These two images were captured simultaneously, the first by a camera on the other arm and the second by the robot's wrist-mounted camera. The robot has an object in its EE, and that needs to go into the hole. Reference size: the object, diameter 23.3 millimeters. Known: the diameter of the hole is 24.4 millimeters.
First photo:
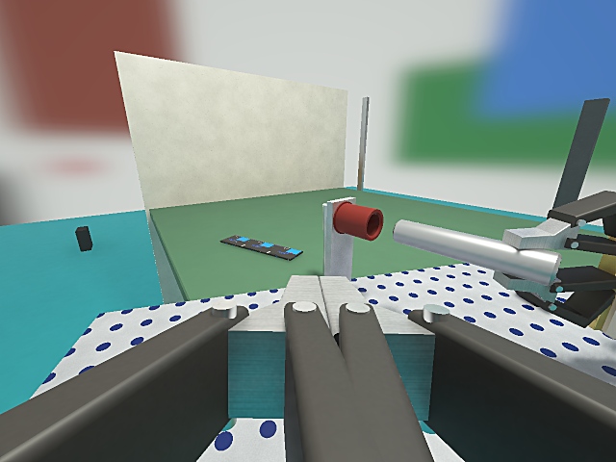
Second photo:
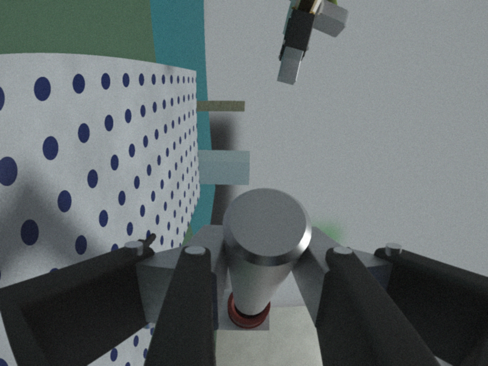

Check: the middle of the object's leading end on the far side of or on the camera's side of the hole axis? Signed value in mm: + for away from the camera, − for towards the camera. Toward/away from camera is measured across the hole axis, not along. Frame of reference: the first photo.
0.1
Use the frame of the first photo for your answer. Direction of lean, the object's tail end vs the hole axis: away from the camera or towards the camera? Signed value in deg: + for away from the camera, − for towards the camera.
-0.5
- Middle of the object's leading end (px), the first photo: [397, 230]
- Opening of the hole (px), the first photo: [374, 225]
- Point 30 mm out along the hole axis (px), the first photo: [401, 231]
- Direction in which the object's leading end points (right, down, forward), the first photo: [-0.66, -0.22, 0.72]
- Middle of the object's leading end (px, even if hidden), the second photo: [250, 299]
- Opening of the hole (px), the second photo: [249, 304]
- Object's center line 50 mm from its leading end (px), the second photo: [254, 282]
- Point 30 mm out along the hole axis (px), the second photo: [250, 298]
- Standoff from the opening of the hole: 26.5 mm
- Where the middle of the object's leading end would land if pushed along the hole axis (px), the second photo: [249, 304]
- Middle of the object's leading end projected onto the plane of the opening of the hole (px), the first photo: [374, 225]
